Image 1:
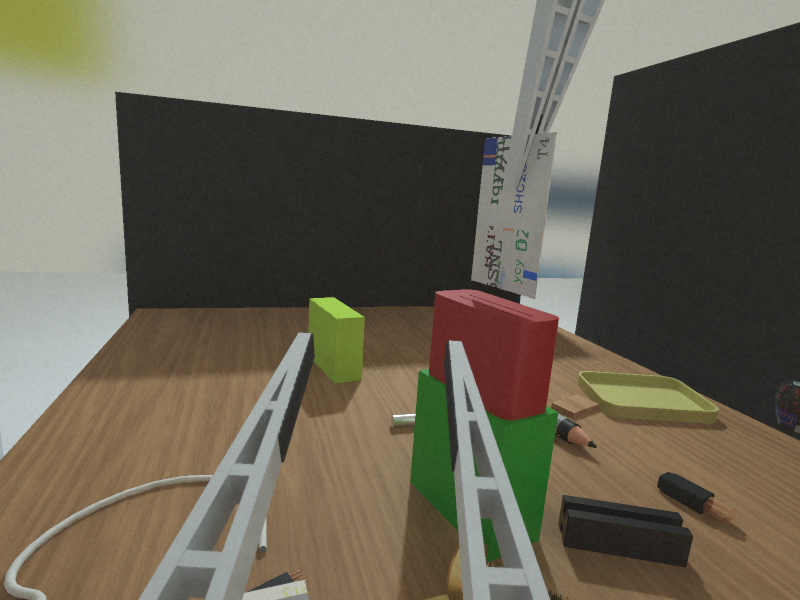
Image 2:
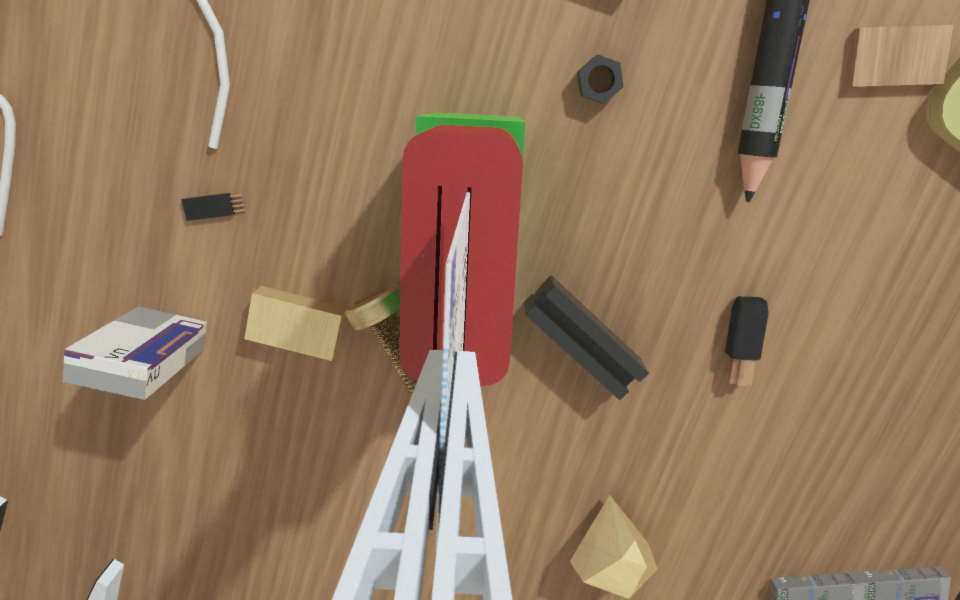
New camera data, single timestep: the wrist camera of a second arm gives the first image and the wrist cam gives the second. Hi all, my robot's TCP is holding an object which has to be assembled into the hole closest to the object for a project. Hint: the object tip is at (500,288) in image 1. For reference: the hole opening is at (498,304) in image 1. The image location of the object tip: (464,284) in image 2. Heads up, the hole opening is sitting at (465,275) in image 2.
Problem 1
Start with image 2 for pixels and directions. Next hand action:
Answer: It's lined up and straight, so guide it straight in.
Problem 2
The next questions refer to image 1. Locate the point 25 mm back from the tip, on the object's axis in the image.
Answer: (505,246)
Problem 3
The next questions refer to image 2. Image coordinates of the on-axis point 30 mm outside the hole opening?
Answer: (461,304)
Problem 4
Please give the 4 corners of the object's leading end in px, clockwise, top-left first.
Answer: (466,197), (469,197), (462,364), (459,364)
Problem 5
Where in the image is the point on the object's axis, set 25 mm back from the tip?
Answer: (460,309)
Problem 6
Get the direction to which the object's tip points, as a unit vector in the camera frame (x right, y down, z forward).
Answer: [0.02, -0.29, 0.96]
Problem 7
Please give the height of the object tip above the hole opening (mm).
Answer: 9.7
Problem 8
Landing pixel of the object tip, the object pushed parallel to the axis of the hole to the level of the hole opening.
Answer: (465,275)
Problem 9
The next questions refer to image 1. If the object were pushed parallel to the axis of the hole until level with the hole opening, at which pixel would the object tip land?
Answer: (498,304)
